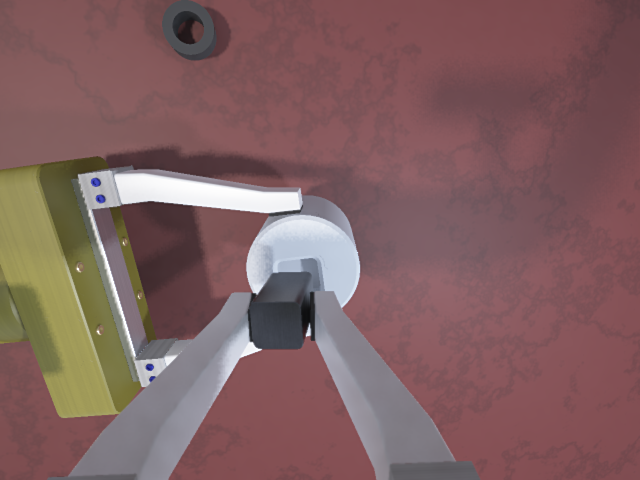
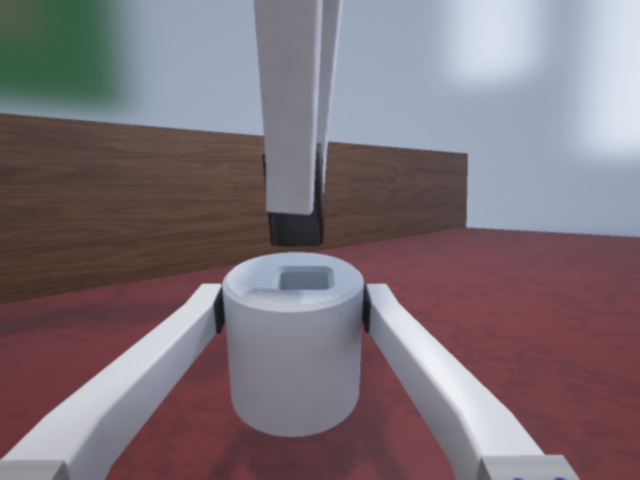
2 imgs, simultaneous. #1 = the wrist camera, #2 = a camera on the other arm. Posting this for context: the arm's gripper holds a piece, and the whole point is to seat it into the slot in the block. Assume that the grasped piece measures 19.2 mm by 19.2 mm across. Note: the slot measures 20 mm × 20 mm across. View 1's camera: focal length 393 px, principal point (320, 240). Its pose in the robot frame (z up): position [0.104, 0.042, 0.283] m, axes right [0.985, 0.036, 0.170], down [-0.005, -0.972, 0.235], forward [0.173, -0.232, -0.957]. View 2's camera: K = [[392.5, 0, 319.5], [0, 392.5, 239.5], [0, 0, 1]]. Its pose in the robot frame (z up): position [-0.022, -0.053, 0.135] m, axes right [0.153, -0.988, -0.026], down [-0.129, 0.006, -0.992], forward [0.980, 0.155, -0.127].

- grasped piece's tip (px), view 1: (292, 292)
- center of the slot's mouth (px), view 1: (299, 279)
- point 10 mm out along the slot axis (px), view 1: (297, 288)
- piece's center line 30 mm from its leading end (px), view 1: (278, 322)
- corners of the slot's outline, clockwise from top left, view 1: (275, 263), (316, 258), (321, 296), (282, 300)
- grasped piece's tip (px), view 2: (298, 236)
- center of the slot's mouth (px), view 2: (303, 277)
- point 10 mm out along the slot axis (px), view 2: (303, 253)
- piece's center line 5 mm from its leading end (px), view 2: (298, 224)
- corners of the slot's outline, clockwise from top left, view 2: (280, 267), (328, 267), (329, 287), (276, 287)
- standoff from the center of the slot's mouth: 17.4 mm
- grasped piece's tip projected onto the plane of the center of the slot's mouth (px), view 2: (299, 278)
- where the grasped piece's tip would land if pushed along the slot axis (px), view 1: (295, 277)
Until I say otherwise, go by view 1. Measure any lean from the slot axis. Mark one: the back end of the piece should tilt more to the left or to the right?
right
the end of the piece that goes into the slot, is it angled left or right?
right
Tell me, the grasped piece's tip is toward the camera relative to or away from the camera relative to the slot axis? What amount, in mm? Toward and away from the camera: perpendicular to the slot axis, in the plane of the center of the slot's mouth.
toward, 1.0 mm
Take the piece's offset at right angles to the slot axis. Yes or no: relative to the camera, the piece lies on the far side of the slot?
No
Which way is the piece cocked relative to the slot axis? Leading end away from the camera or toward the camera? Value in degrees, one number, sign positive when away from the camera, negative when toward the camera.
0.8
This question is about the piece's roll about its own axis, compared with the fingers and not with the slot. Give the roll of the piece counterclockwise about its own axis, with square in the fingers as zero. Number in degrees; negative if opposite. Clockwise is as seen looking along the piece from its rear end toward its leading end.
3.6
